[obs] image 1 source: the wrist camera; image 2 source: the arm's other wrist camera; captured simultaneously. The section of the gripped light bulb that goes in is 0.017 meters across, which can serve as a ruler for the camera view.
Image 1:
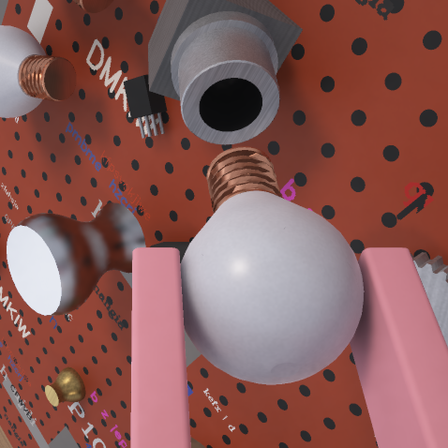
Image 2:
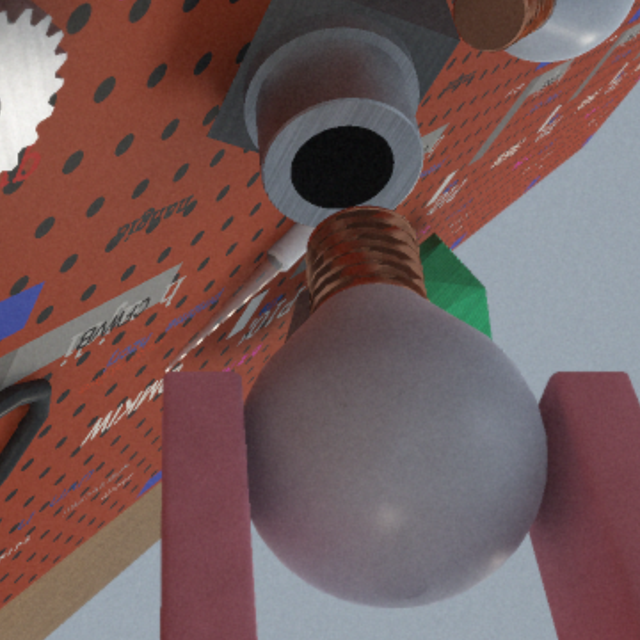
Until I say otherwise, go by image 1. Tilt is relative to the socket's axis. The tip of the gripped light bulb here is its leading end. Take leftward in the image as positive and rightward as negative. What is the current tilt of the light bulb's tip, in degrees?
2°
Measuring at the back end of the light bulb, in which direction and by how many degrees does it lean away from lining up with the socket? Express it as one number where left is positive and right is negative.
-2°
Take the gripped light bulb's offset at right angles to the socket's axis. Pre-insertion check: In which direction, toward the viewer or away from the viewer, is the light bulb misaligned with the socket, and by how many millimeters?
Away from the viewer, 3.5 mm
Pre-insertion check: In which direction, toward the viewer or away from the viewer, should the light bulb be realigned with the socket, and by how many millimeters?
Toward the viewer, 3.5 mm
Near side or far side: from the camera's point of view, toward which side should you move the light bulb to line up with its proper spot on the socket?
Near side
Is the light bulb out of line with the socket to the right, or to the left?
left
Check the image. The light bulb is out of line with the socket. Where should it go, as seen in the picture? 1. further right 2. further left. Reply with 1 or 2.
1
